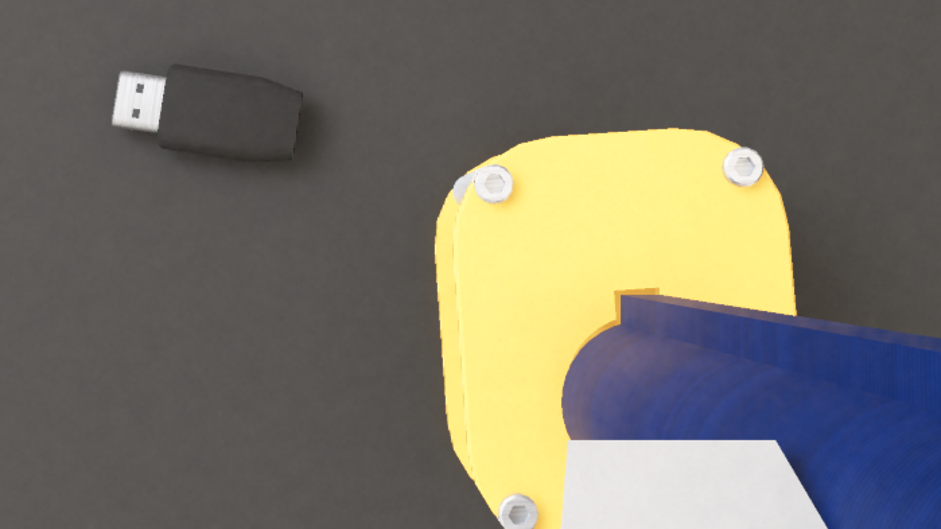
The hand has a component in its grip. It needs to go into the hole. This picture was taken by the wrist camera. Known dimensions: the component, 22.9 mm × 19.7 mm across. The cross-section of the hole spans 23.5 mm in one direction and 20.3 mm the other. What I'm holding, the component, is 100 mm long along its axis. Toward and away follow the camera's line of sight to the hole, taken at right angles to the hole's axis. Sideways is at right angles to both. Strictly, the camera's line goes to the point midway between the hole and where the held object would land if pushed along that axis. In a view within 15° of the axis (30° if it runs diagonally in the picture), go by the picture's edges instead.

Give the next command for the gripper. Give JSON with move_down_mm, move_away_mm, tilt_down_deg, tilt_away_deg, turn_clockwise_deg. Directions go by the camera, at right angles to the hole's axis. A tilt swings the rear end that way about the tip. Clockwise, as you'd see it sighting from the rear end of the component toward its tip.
{"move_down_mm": -0.9, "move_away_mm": 1.2, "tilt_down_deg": 0, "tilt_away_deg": 0, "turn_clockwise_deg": -4}
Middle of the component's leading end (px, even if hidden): [640, 401]
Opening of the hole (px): [645, 395]
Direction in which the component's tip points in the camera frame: [0.00, 0.05, 1.00]
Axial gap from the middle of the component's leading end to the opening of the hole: 3.7 mm
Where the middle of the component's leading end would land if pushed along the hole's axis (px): [633, 398]
